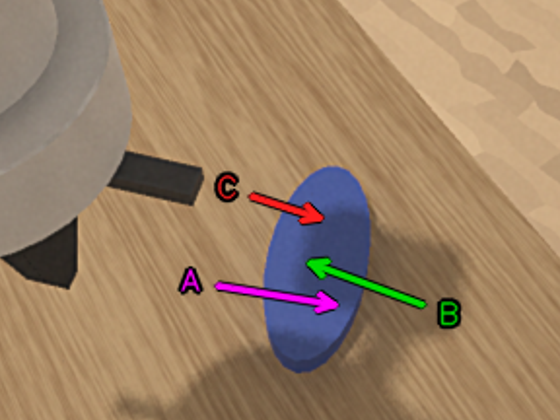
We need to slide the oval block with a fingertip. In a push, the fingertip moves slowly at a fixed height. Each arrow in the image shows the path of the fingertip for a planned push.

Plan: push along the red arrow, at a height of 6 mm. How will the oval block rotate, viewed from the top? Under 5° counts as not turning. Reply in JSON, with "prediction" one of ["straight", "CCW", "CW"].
{"prediction": "CW"}
